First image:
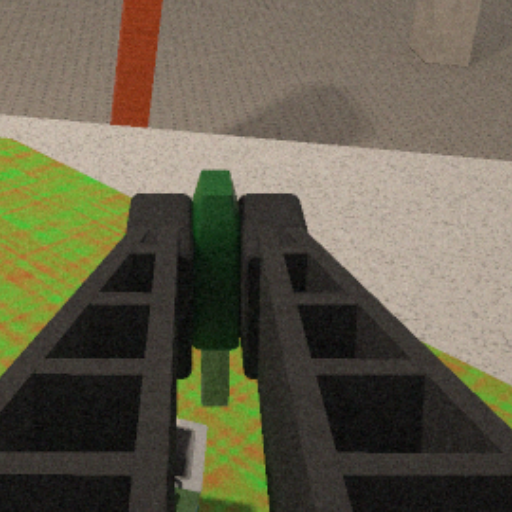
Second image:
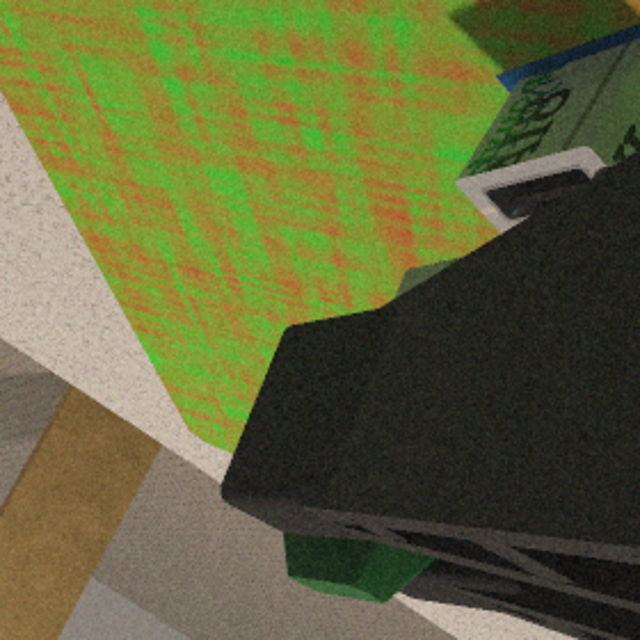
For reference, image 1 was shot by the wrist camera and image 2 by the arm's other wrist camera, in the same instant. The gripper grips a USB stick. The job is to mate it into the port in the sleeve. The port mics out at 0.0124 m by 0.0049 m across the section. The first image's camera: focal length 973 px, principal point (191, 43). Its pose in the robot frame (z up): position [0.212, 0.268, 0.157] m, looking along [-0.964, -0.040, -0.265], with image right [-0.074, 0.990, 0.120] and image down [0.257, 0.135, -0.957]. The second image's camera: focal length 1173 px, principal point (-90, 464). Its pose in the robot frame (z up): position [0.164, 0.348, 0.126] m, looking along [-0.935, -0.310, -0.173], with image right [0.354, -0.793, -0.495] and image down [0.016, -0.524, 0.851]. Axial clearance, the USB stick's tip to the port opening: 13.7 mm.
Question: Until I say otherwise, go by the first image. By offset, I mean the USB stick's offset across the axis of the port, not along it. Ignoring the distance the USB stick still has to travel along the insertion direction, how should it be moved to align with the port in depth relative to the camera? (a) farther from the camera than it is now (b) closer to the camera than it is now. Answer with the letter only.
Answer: b

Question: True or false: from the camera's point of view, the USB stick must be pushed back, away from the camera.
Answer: False

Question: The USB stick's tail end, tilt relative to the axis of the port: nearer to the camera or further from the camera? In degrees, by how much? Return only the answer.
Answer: 0°

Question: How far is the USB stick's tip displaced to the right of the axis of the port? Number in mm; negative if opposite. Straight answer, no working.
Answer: +3.7

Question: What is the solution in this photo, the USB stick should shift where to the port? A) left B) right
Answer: A

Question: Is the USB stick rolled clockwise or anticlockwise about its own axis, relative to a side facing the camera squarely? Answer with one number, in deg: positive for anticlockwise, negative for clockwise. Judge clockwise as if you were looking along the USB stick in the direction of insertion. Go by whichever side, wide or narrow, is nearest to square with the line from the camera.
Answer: +2

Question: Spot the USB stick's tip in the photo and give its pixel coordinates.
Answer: (214, 386)

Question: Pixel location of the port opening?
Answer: (176, 450)

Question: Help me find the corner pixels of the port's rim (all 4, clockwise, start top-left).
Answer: (166, 424), (193, 431), (187, 478), (158, 472)

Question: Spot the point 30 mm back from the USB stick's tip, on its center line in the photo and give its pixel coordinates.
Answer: (215, 223)

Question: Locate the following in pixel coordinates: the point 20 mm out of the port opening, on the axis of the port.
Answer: (200, 352)

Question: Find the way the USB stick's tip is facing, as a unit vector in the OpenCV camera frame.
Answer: [0.00, 0.97, 0.24]

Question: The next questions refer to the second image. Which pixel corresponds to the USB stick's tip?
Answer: (459, 269)

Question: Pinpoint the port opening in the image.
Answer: (543, 194)

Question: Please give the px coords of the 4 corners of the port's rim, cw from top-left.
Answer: (483, 191), (580, 167), (607, 198), (509, 219)

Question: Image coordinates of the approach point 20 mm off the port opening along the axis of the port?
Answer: (457, 336)

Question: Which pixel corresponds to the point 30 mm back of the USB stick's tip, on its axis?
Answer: (359, 525)

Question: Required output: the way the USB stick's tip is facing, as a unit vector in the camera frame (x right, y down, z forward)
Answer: [0.40, -0.91, 0.12]

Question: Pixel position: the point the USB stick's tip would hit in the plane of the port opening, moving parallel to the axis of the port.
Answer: (518, 173)

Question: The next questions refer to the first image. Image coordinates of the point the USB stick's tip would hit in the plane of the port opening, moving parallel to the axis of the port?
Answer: (197, 453)

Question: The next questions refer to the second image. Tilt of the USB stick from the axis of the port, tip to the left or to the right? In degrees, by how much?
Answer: Left, 9°

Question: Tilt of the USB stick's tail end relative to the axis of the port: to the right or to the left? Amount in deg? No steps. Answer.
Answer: Right, 9°

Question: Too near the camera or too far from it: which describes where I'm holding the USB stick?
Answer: Too near the camera.

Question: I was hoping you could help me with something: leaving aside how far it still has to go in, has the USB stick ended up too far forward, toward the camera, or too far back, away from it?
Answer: forward
